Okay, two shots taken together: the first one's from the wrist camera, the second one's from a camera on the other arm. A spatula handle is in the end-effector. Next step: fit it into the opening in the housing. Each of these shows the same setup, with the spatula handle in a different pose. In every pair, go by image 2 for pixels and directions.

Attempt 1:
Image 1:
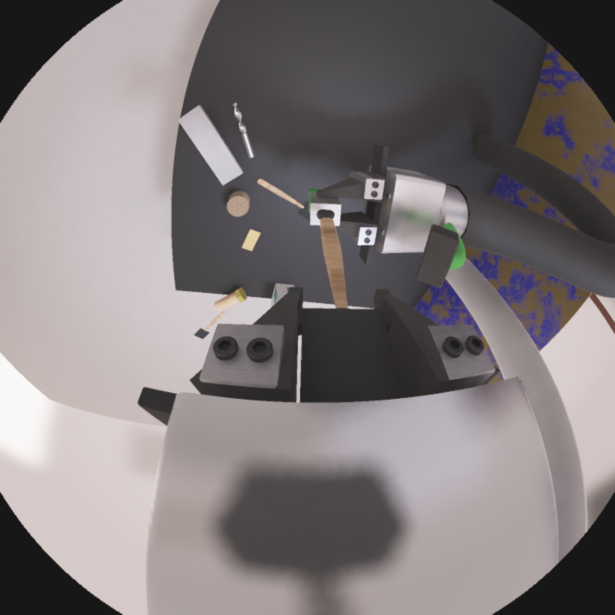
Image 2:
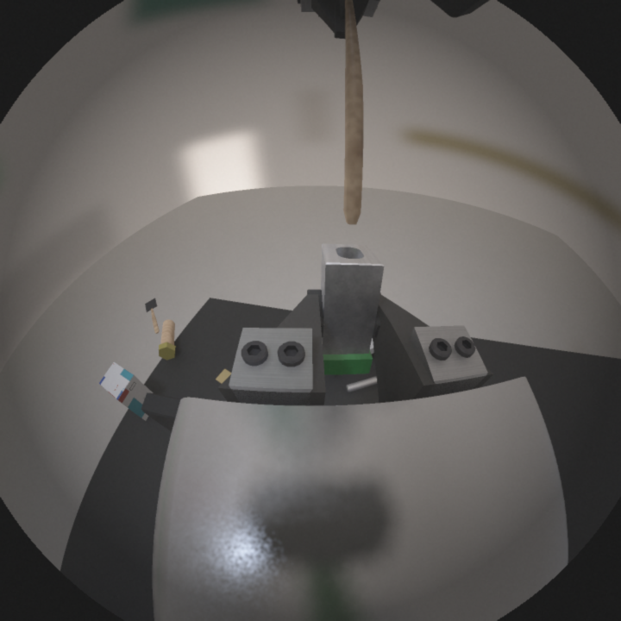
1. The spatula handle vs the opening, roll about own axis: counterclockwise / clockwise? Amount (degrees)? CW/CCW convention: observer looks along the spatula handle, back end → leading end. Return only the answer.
0°
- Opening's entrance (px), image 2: x=349, y=252

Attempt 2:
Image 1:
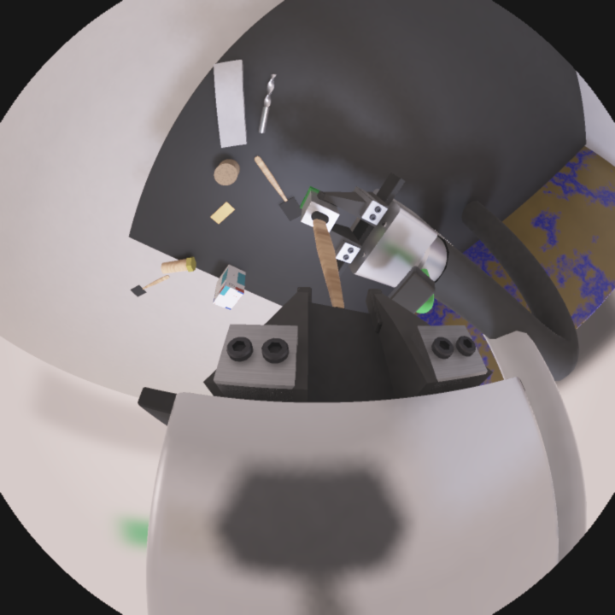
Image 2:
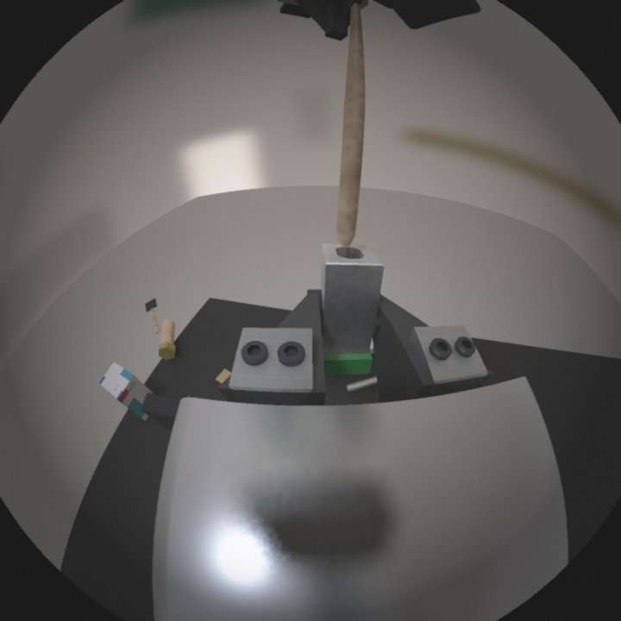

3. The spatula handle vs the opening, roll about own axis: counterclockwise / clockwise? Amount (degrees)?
Counterclockwise, 10°
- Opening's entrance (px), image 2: x=349, y=252

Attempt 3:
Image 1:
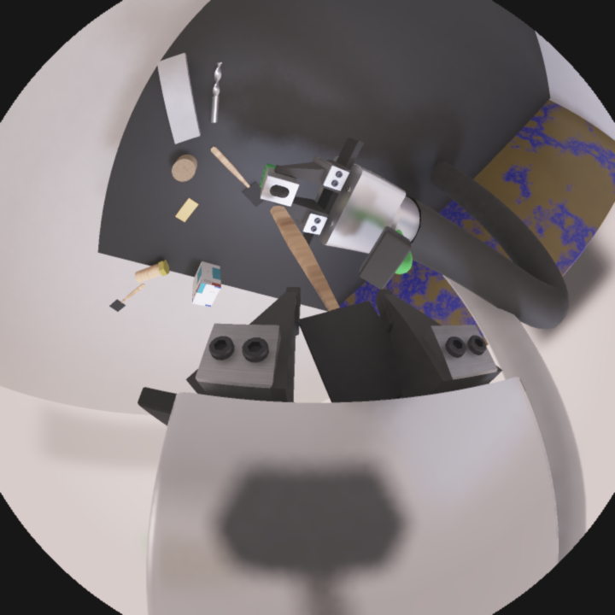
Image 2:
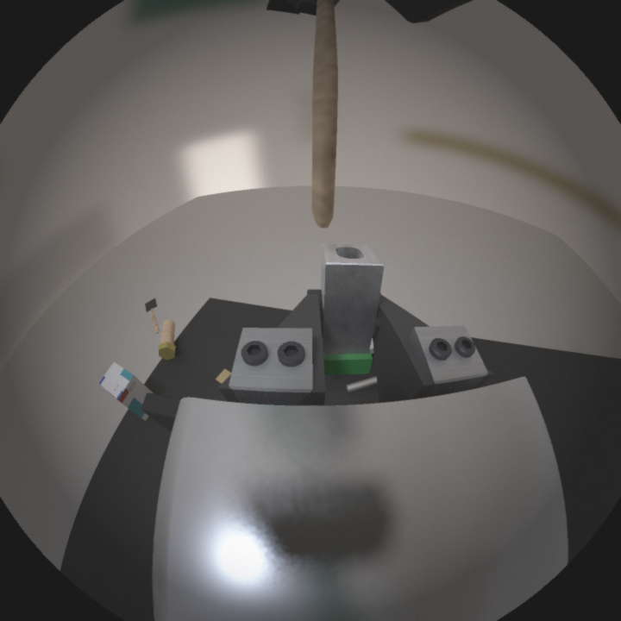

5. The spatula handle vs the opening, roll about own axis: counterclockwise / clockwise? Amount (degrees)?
Counterclockwise, 21°
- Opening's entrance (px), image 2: x=349, y=252

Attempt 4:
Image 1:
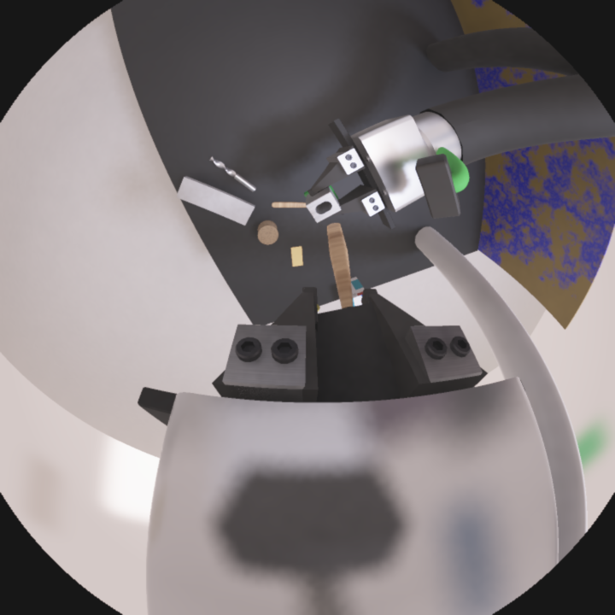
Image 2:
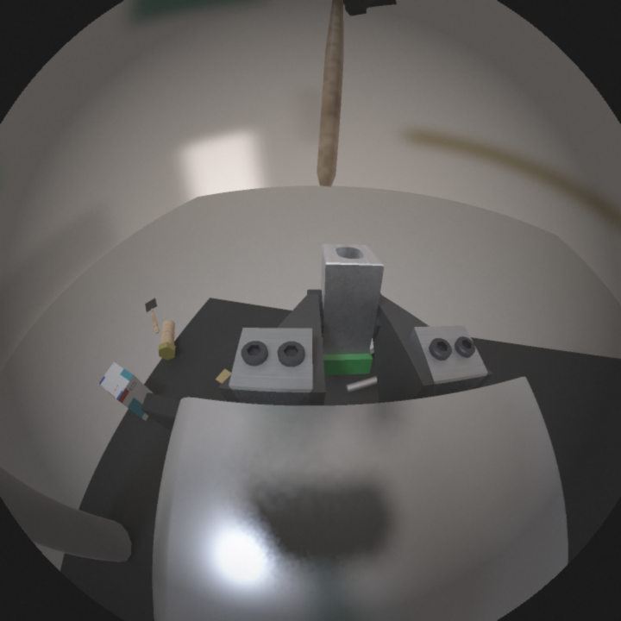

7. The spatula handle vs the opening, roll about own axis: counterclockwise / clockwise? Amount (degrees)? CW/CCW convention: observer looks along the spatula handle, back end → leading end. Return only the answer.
Clockwise, 15°
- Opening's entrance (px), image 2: x=349, y=252

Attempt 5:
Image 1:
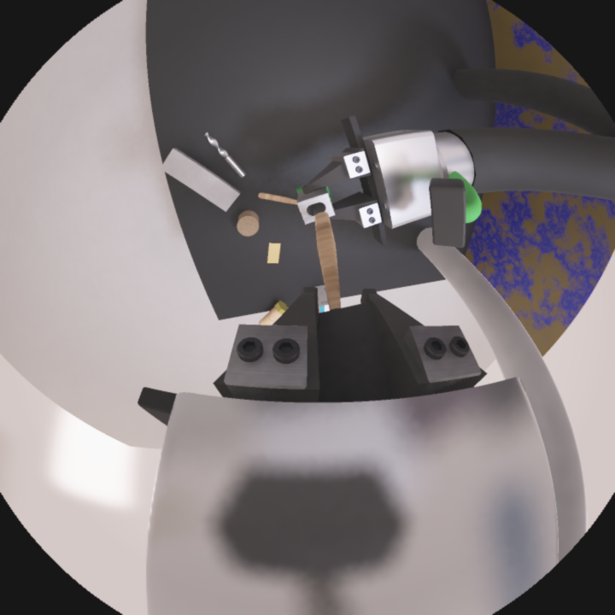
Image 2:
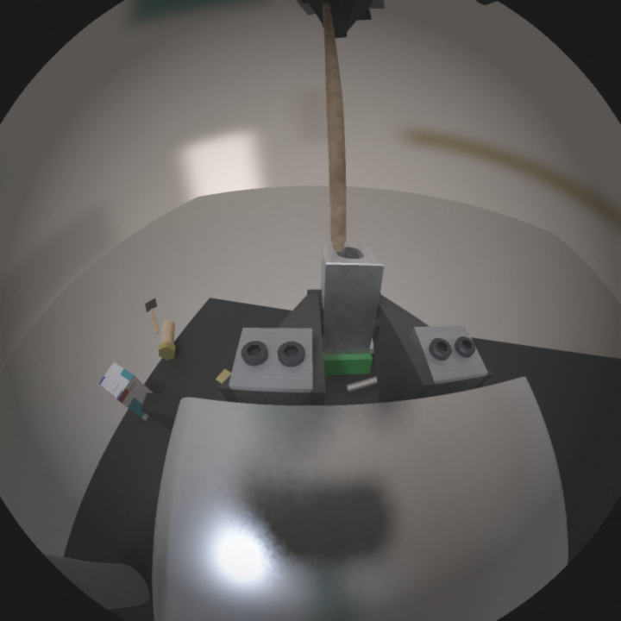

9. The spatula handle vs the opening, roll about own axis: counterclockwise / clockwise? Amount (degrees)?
Clockwise, 2°
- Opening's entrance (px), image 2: x=349, y=252
